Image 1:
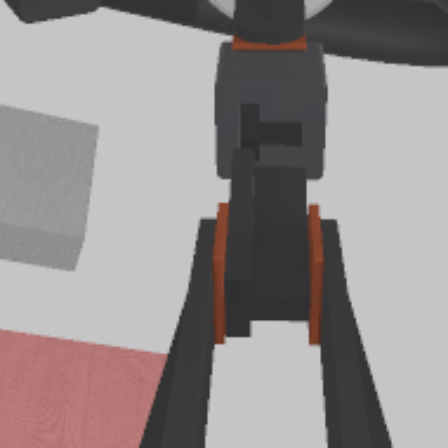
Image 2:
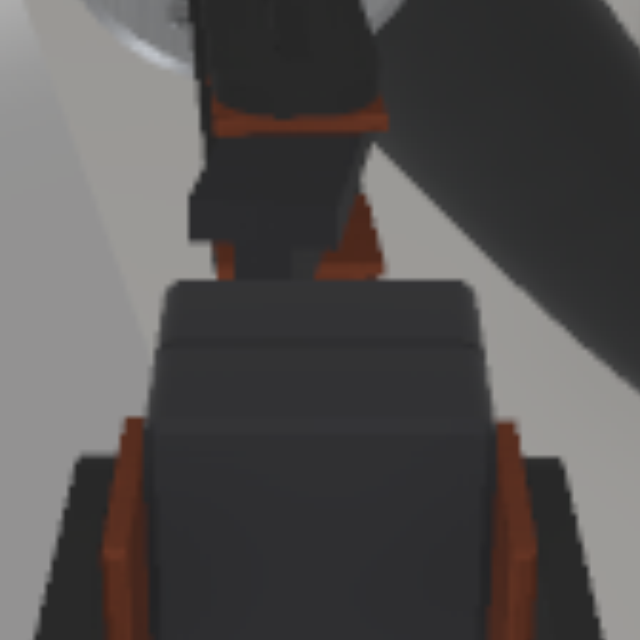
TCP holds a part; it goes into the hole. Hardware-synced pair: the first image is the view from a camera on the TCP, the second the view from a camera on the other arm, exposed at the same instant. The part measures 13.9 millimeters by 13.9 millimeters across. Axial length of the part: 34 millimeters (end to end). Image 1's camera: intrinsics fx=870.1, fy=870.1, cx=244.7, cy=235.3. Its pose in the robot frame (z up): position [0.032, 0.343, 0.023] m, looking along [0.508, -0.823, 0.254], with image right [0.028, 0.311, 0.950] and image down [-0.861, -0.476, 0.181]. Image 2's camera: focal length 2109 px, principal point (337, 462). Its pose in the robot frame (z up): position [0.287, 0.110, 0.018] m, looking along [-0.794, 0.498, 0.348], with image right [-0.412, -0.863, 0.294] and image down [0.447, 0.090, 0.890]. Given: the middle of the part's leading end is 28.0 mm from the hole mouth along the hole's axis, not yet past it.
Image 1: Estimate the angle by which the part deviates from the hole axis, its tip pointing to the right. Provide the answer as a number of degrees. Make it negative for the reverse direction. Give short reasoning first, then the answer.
Tip at (269, 177)
30 mm back along its center line: (267, 290)
If it were straight, that would be at (268, 271)
The difference has a component of 0.2 px to the left
At about 6.02 px/mm, that's 0.2 / 6.02 = 0.0 mm
Its tail end leans asin(0.0 / 30) = 0° that way
Final answer: 0
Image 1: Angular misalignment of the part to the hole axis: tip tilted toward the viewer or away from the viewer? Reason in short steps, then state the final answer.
Tip at (269, 177)
30 mm back along its center line: (267, 290)
If it were straight, that would be at (268, 271)
The difference has a component of 19.4 px away from the viewer
At about 4.76 px/mm, that's 19.4 / 4.76 = 4.1 mm
Its tail end leans asin(4.1 / 30) = 8° that way, so its tip points toward the viewer
Final answer: Toward
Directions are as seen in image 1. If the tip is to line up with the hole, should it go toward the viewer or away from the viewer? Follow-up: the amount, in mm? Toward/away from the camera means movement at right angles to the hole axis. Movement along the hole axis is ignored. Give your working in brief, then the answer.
Image 1: tip at (269, 177), hole at (270, 133)
Image 2: tip at (263, 273), hole at (320, 416)
Let g be the gap along the axis, d the offset away from image 1's camera, and s the offset to the right in image 1
s ≈ -0.1 mm
In image 1 it looks 8.5 mm out along the axis: 0.47 g + 0.88 d = 8.5
In image 2 it looks -5.3 mm across the axis (right is positive): 1.0 d = -5.3
Solving: g = 28.0 mm, d = -5.3 mm
Final answer: 5.3 mm away
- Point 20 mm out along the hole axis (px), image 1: (269, 179)
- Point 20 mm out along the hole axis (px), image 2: (320, 311)
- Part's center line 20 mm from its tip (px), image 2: (295, 192)
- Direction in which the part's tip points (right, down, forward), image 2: [-0.13, 0.48, -0.87]
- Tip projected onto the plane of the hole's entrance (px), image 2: (254, 415)
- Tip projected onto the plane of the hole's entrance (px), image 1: (269, 112)
